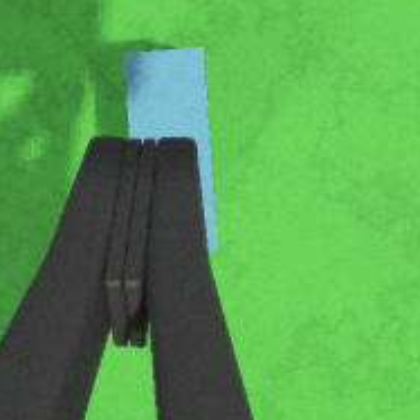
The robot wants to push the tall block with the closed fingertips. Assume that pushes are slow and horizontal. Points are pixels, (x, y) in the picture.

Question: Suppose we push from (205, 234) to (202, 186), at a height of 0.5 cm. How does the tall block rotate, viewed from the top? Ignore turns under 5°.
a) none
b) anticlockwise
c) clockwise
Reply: a
